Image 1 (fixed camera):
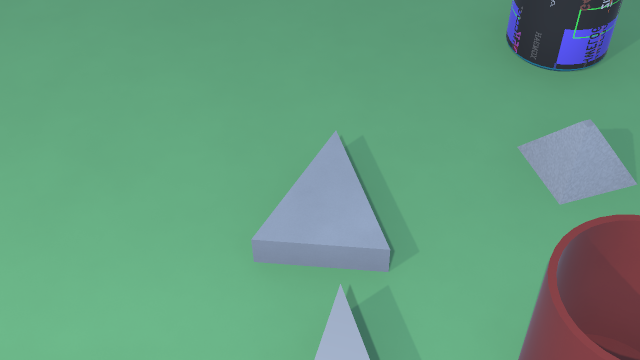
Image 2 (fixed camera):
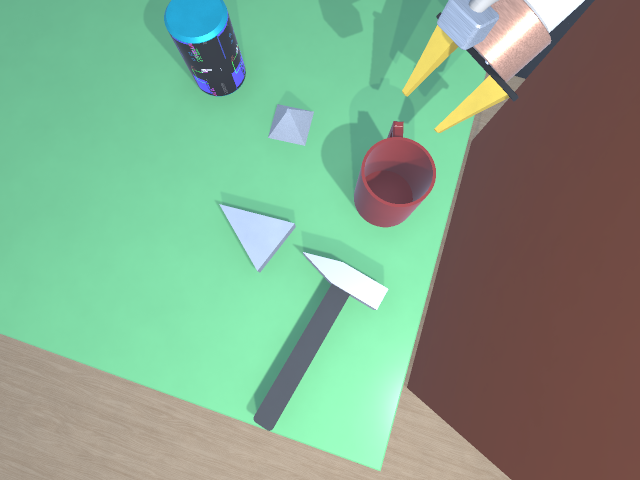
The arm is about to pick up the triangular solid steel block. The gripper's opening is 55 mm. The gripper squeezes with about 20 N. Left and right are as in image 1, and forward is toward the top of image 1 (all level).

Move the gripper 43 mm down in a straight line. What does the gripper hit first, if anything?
Nothing
